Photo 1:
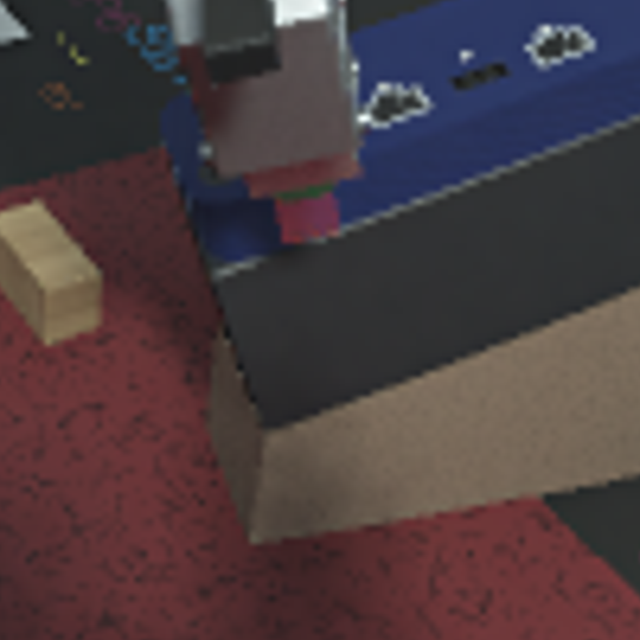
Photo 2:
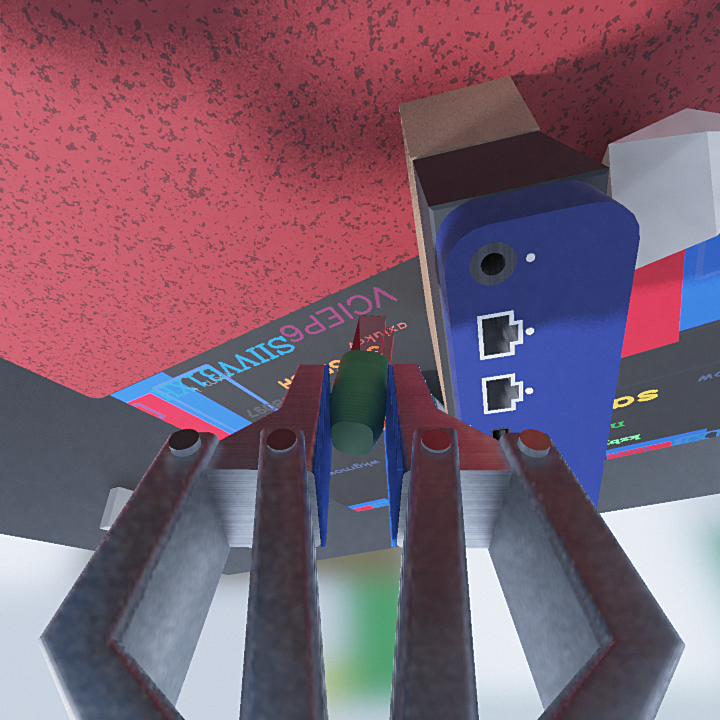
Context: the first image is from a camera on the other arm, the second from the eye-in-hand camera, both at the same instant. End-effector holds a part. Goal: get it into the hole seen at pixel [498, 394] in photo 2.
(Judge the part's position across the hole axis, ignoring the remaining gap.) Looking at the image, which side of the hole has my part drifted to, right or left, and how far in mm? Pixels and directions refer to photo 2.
Left, 29.9 mm
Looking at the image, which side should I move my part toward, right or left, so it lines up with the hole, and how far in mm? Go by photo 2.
Right, 29.9 mm
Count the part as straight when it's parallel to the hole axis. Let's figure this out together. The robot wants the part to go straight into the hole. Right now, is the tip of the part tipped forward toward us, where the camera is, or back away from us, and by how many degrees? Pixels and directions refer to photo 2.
Forward toward us, 2 degrees.
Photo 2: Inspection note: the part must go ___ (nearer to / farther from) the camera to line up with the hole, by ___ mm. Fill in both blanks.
Farther from, 31.6 mm
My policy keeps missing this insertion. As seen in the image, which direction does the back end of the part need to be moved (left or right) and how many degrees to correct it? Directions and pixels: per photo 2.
Right, 7 degrees
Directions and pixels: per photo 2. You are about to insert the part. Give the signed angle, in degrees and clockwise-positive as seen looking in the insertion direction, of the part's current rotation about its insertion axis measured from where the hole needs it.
+13°
